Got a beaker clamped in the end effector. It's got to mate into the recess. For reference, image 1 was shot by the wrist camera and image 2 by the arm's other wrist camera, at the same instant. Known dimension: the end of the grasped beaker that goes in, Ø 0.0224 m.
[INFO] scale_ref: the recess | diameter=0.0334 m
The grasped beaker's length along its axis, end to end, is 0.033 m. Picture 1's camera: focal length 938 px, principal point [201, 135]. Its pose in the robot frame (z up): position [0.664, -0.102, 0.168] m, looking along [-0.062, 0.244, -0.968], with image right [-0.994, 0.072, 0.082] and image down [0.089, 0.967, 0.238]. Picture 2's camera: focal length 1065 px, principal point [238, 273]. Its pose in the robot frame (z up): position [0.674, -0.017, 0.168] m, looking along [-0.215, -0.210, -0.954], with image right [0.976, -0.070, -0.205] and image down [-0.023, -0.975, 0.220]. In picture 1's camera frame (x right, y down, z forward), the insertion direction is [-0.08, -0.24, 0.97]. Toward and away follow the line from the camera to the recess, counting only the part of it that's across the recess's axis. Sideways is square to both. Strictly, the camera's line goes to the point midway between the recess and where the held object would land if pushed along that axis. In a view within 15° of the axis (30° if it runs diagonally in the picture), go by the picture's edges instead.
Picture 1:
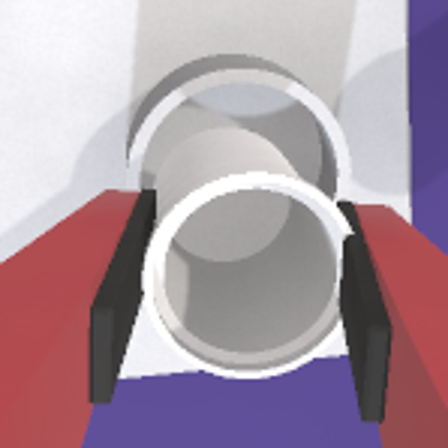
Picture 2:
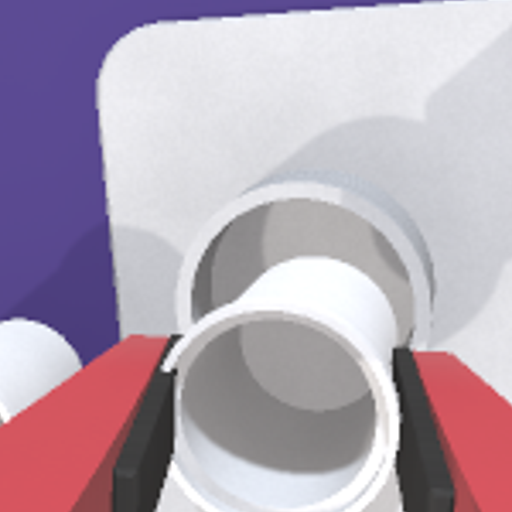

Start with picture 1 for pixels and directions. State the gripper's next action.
It's lined up and straight, so slide it straight in.
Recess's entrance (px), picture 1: [239, 180]
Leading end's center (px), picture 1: [224, 197]
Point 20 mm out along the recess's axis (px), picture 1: [256, 219]
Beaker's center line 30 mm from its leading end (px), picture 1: [250, 270]
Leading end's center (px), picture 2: [315, 337]
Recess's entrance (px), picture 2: [300, 310]
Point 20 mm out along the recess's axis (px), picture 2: [277, 349]
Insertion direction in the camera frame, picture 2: [0.21, -0.22, 0.95]
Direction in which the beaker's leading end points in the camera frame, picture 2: [0.21, -0.22, 0.95]
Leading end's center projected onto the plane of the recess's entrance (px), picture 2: [325, 315]
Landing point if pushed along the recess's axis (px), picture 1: [217, 177]
